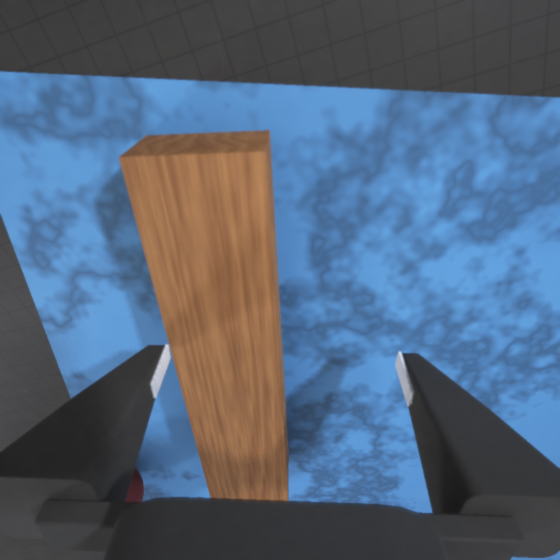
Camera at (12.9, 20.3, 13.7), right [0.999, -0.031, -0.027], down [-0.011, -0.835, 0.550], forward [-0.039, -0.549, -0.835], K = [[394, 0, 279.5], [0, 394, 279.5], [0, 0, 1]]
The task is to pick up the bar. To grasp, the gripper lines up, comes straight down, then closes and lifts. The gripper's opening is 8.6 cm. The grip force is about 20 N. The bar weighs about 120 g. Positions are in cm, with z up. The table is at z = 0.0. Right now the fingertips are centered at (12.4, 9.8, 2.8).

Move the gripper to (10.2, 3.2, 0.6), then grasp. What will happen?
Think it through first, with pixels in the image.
Open fingertips: (161, 414) and (326, 419)
Their height above the table: 0.6 cm
Way in: clear.
The fingers overlap it by 2.0 cm from their tips.
Width at the pads: 4.1 cm
Once gripped, the pads press on it head-on.
Weight: about 120 g
Center of mass: (233, 359), 4.8 cm horizontally from the middle of where it's gripped
The pads can hold that.
Answer: It's held firmly, and lifts cleanly.
